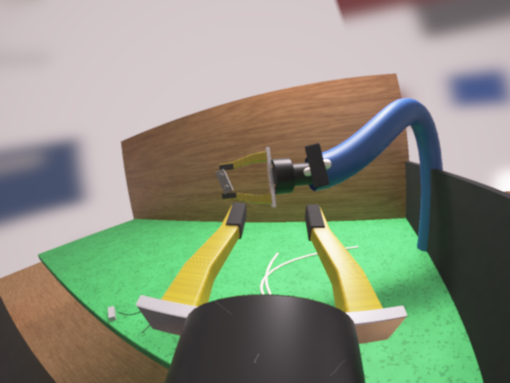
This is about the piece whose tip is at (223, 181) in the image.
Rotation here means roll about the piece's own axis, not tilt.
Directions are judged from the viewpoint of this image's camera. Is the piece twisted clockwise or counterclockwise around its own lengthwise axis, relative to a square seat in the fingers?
Counterclockwise
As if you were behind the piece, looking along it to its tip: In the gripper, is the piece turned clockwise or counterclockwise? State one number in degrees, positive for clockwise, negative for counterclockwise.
19
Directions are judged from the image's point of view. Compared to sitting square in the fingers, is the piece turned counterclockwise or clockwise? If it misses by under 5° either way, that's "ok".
Counterclockwise
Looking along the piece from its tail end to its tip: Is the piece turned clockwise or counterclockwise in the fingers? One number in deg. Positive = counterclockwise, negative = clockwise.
-19
